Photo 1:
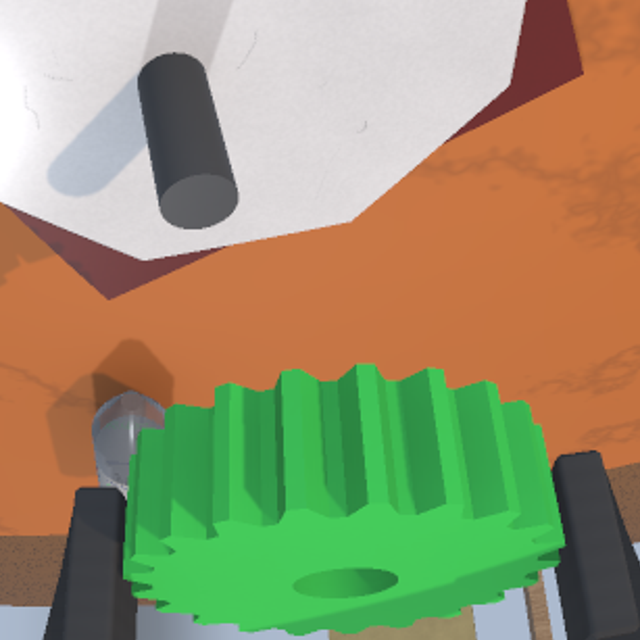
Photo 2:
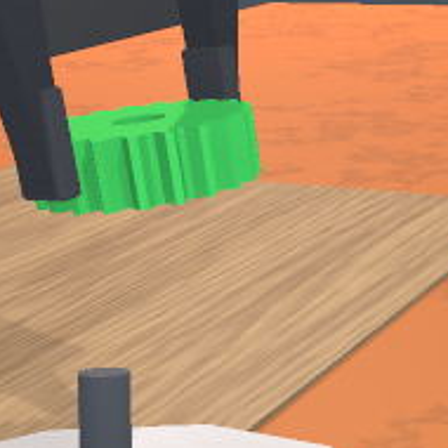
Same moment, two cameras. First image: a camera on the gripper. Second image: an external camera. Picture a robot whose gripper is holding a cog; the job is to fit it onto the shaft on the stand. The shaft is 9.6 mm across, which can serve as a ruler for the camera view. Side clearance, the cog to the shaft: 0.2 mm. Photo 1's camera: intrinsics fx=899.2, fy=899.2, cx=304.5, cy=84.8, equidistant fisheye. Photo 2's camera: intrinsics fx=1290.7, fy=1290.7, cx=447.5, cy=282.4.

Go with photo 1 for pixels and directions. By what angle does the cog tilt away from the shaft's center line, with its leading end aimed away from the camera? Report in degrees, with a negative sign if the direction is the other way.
1

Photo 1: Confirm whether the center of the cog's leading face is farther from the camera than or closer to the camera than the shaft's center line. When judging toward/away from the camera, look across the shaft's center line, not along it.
Farther

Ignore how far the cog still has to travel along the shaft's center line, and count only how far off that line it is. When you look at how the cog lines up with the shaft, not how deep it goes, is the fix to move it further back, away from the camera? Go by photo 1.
No

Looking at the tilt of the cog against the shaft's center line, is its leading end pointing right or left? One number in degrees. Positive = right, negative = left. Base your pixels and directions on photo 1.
12

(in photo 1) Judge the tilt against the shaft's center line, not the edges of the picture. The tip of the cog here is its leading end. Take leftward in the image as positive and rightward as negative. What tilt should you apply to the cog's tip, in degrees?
12°

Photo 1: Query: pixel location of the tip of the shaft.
(199,202)

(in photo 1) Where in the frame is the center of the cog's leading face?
(337,468)

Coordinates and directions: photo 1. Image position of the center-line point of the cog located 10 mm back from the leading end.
(343,559)

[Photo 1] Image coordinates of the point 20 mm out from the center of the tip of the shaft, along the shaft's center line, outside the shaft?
(232,341)

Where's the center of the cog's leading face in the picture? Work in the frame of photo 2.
(149,186)

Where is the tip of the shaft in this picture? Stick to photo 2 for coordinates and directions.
(104,372)

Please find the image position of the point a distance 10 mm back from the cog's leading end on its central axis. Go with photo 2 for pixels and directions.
(140,133)

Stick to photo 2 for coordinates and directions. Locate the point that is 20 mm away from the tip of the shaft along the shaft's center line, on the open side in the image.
(101,265)

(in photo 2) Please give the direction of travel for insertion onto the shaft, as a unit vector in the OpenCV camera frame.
[-0.01, 0.99, 0.12]

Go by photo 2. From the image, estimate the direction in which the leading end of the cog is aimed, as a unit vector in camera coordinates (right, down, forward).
[0.10, 0.95, 0.29]

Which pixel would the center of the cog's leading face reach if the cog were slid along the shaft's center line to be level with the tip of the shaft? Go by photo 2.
(152,369)

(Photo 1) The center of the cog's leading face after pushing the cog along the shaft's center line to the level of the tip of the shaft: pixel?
(261,219)

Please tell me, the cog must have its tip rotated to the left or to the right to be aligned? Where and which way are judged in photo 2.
To the left.

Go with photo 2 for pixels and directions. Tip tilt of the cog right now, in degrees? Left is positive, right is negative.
-9°
